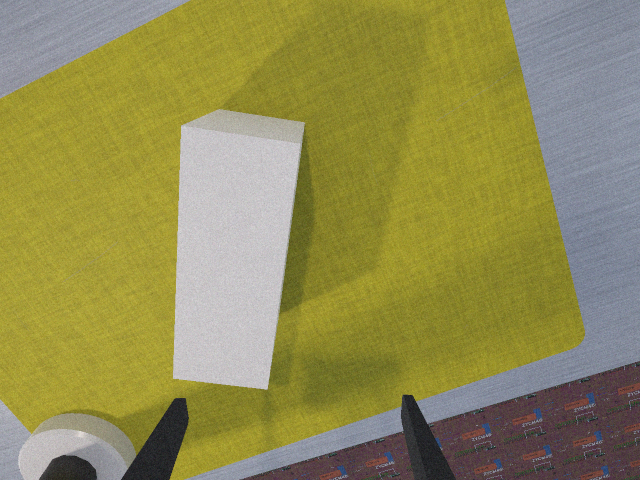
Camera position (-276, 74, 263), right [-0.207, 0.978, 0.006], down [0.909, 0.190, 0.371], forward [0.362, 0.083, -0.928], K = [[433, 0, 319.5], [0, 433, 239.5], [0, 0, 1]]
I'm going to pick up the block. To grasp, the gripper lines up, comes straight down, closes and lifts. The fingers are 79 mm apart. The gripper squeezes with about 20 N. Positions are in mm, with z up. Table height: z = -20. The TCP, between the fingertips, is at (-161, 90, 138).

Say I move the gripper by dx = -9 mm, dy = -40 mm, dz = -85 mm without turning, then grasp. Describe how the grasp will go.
It's held firmly, and lifts cleanly.

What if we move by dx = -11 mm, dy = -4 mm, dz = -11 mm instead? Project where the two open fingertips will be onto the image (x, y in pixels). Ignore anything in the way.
(187, 364) and (395, 361)

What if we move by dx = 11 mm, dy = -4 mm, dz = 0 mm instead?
(173, 429) and (383, 426)
